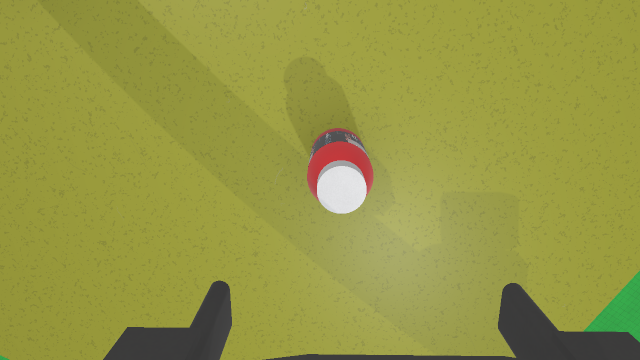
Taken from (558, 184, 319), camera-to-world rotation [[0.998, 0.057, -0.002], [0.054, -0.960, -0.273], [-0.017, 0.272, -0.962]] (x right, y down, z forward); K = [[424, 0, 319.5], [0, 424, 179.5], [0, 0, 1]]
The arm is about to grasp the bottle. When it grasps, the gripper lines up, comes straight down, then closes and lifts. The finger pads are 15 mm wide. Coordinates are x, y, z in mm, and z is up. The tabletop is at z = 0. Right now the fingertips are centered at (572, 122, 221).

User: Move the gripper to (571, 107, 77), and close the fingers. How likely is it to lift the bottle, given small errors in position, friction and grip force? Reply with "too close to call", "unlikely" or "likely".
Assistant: likely

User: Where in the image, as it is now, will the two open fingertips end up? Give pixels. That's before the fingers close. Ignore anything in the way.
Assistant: (282, 193) and (399, 193)

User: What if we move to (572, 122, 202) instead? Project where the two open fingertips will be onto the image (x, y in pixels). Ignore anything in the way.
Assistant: (245, 270) and (474, 271)

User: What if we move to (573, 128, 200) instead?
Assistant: (251, 251) and (480, 253)

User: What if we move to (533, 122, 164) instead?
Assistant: (164, 218) and (341, 219)

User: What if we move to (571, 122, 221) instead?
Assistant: (227, 305) and (495, 307)
